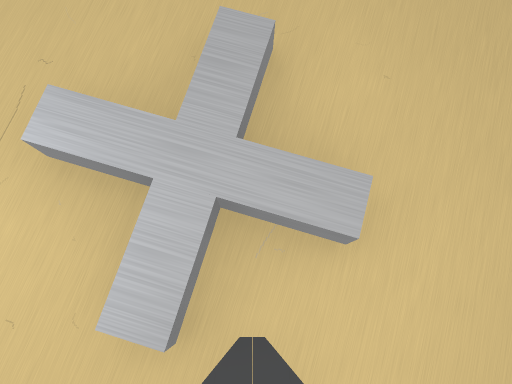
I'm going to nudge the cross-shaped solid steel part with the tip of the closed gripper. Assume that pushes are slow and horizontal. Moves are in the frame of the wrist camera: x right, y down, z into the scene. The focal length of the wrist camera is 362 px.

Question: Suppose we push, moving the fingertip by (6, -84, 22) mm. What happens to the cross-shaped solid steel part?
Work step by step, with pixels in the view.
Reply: The push goes from (252, 352) to (266, 130).
In the view, it goes mostly up.
The center of mass is at (199, 165). Projected to the push's height, it's at (197, 161).
The push's line passes right of the center of mass.
Pushing up, right of the center of mass, turns it counterclockwise.
Answer: It slides, and turns counterclockwise by about 30° (seen from above).

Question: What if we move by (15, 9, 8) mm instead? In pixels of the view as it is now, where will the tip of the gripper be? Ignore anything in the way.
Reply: (290, 367)
